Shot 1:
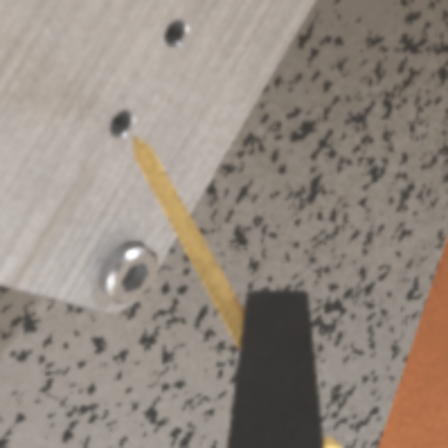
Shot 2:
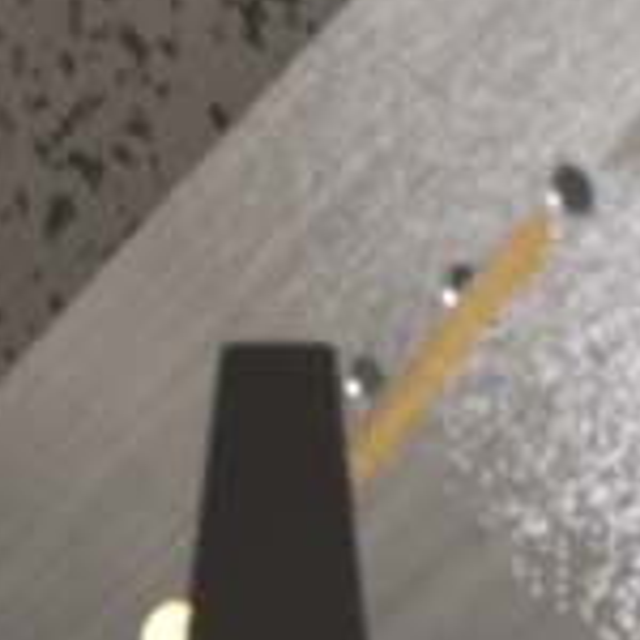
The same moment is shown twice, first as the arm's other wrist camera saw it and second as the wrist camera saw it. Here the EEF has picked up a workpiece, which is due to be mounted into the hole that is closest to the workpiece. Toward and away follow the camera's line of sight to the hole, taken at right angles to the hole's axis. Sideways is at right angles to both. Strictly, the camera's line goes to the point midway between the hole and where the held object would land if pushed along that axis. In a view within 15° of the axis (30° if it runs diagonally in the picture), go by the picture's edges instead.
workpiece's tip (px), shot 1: [134, 137]
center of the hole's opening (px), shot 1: [122, 123]
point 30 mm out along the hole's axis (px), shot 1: [324, 275]
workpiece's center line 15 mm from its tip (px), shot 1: [183, 225]
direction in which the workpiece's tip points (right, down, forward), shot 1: [-0.39, -0.39, 0.84]
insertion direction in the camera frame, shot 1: [-0.66, -0.33, 0.67]
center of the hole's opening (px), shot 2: [570, 191]
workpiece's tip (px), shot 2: [548, 213]
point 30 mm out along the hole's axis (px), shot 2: [192, 376]
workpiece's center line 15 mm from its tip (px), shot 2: [456, 329]
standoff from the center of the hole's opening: 3 mm
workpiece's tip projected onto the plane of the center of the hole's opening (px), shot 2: [579, 198]
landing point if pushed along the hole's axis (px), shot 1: [117, 124]
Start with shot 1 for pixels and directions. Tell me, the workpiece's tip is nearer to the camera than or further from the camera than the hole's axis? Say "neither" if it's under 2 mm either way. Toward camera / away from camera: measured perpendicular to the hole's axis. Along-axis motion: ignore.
neither
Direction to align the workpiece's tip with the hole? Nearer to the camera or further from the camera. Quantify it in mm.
1 mm further
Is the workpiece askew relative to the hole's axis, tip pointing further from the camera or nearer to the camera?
further
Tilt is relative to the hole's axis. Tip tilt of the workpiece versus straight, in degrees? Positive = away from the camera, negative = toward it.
+12°
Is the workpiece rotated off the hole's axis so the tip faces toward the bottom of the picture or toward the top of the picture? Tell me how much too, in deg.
14° up
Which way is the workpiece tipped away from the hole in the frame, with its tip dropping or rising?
rising
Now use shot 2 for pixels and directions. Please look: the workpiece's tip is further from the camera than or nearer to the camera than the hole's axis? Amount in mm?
0 mm
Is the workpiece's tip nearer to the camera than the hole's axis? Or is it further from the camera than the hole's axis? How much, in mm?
0 mm
